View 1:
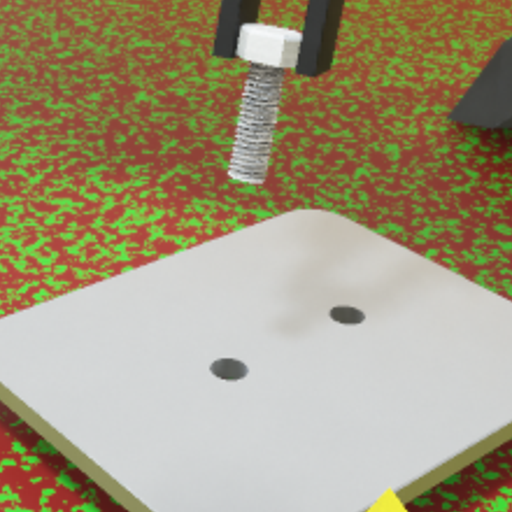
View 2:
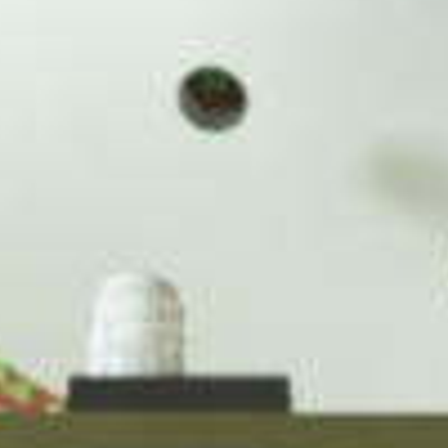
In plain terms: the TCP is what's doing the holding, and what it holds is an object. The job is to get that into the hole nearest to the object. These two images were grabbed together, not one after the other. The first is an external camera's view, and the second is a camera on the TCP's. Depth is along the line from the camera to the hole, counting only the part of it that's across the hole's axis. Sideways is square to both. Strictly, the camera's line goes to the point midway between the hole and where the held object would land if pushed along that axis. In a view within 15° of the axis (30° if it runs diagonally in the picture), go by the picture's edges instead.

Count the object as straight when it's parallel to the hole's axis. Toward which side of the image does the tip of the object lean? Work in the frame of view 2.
Left
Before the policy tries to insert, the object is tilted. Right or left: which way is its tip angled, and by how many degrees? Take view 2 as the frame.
Left, 13 degrees
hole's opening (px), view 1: (229, 369)
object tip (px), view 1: (246, 177)
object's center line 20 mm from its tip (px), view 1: (264, 83)
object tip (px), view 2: (139, 305)
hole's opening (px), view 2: (212, 99)
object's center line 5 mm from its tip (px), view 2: (138, 339)
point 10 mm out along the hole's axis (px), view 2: (193, 136)
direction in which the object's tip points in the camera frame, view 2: [0.00, -0.50, 0.87]
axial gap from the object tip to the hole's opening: 45.3 mm
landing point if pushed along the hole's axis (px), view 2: (235, 100)
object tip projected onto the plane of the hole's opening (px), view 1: (232, 362)
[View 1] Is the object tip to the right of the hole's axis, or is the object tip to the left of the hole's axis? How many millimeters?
0.6 mm right
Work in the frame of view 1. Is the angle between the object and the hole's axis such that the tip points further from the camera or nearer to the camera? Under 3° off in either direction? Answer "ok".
nearer
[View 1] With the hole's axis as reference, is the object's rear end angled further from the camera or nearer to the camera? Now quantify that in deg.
11° further
